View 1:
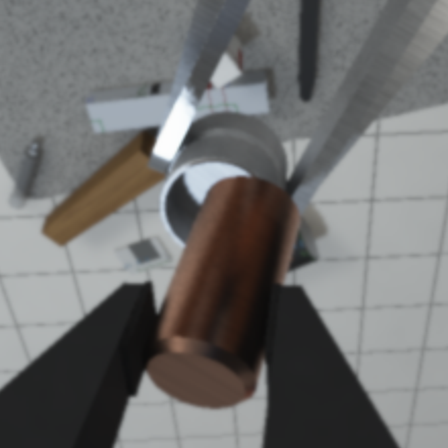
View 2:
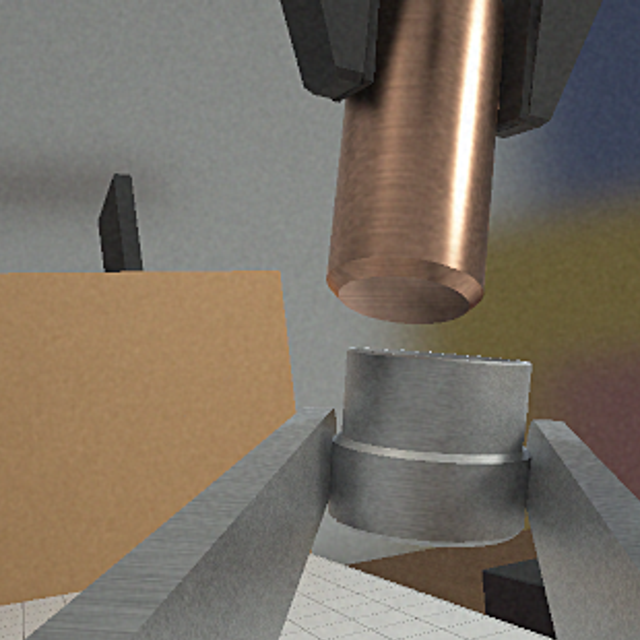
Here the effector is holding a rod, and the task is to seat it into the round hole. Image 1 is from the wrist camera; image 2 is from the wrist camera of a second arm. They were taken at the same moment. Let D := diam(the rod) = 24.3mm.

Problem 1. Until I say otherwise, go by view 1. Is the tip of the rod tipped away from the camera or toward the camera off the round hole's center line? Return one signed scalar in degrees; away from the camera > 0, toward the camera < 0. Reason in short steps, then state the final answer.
If it were straight, the rod would be seen about 30° from end-on
It's seen about 47° from end-on
Its rear end leans 47 - 30 = 17° away from the camera, so its tip points toward the camera
Answer: -17
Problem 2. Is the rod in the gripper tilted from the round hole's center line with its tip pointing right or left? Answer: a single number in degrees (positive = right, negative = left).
+5
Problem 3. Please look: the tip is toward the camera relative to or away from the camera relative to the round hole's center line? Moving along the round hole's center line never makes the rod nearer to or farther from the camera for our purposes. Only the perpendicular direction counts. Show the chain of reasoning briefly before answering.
View 1: tip at [253, 206], round hole at [217, 211]
View 2: tip at [403, 302], round hole at [439, 355]
Let g be the gap along the axis, d the offset away from view 1's camera, and s the offset to the right in view 1
s ≈ 8.6 mm
In view 1 it looks -3.6 mm out along the axis: 0.51 g + 0.86 d - 0.04 s = -3.6
In view 2 it looks 7.6 mm out along the axis: 1.0 g + 0.02 d - 0.01 s = 7.6
Solving: g = 7.9 mm, d = -8.4 mm
Answer: Toward
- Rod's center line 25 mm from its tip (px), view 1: [227, 284]
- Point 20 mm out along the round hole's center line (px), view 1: [206, 253]
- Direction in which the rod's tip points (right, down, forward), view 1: [0.21, -0.70, 0.68]
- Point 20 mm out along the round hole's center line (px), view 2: [449, 232]
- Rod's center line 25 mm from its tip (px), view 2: [417, 150]
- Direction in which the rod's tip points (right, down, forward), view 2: [-0.08, 0.99, -0.14]
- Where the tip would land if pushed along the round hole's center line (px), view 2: [400, 353]
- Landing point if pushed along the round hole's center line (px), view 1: [256, 191]
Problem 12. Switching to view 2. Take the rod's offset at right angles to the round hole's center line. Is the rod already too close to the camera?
Yes
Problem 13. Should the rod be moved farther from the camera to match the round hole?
Yes
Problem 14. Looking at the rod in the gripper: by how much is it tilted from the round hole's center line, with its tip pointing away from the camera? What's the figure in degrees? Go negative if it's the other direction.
-18
